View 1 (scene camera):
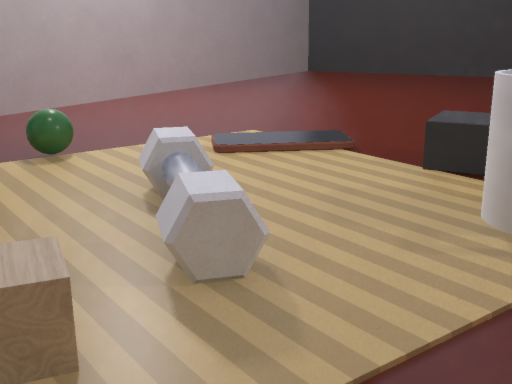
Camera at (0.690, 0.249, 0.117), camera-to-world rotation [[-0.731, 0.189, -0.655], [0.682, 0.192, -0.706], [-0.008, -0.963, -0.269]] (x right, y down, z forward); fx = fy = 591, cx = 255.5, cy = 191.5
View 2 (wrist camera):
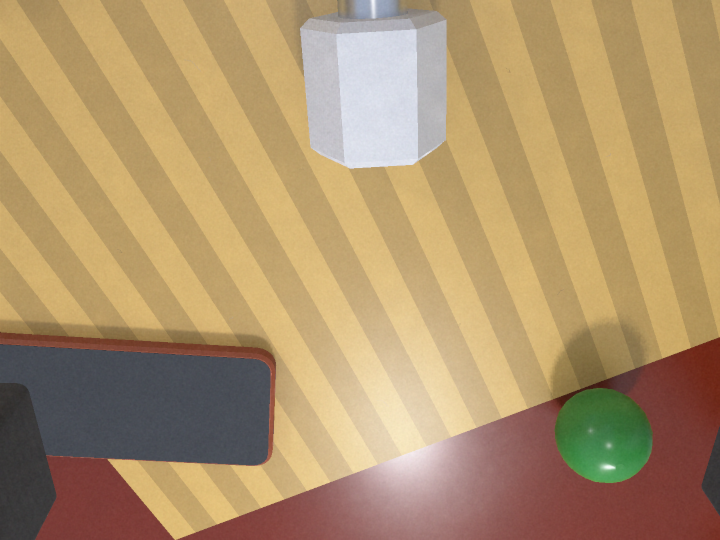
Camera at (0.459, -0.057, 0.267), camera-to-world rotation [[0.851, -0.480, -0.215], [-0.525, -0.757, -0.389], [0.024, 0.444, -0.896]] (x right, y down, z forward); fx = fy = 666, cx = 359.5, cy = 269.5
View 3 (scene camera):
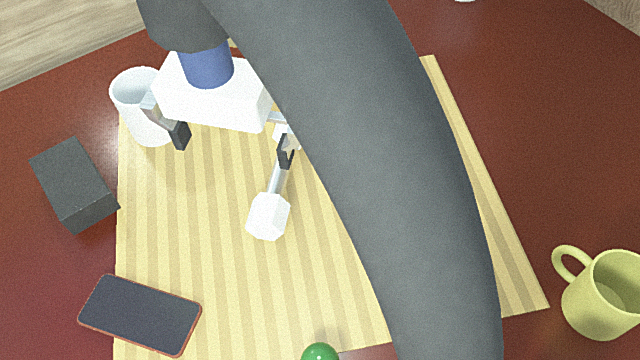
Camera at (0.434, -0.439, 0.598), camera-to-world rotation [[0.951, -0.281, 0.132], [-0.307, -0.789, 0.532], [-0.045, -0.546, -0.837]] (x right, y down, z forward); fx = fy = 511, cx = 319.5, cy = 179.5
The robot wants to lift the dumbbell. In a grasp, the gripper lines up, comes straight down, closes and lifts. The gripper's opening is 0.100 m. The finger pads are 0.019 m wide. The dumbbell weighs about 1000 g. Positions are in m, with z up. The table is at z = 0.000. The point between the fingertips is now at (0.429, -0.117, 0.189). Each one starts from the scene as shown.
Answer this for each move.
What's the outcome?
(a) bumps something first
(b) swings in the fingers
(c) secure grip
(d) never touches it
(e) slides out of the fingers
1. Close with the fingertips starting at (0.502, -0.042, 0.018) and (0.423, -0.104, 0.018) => a
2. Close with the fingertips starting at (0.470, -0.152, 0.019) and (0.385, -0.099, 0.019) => b
